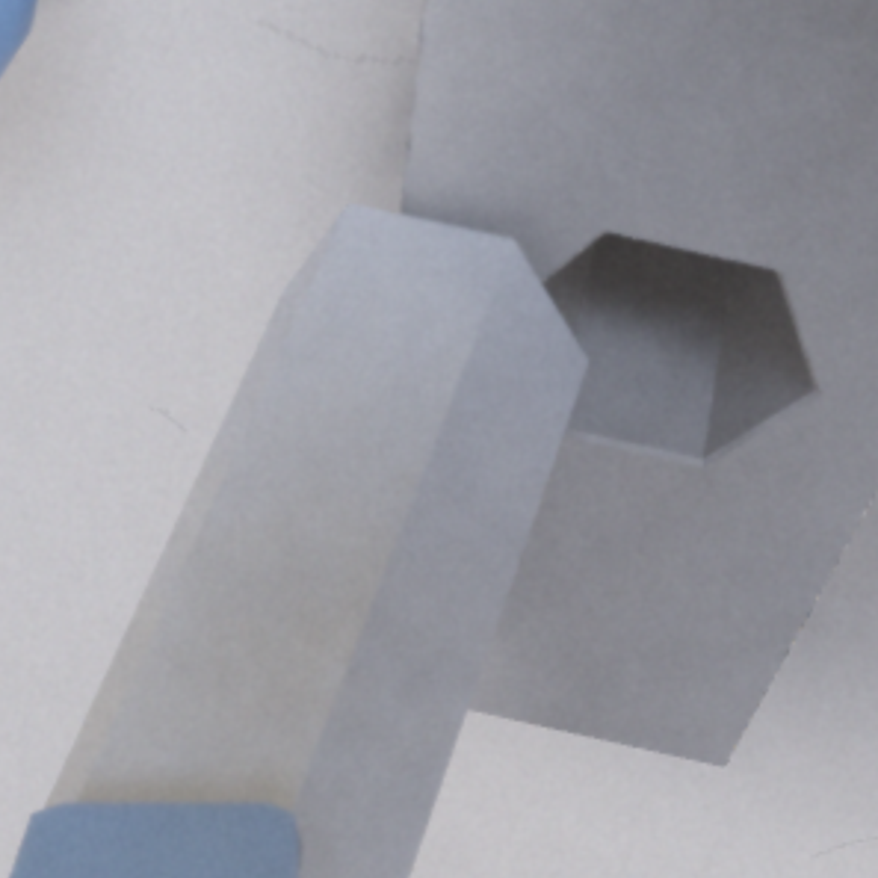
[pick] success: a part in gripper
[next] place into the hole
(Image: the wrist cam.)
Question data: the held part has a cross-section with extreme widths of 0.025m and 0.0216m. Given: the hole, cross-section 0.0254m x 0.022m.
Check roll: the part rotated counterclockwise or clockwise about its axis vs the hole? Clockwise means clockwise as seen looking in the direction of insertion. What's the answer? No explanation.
Counterclockwise
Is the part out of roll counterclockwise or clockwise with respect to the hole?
Counterclockwise
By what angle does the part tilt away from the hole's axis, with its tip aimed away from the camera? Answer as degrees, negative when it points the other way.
-2.5
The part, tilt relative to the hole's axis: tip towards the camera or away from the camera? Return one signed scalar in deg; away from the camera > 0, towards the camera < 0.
-2.5
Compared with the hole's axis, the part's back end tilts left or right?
Left
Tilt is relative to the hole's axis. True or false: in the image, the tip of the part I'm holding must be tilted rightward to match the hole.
False
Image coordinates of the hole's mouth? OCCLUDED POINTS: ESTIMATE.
(657, 358)
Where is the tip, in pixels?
(433, 325)
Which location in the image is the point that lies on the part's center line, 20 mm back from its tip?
(351, 528)
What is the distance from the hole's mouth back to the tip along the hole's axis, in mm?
1.5
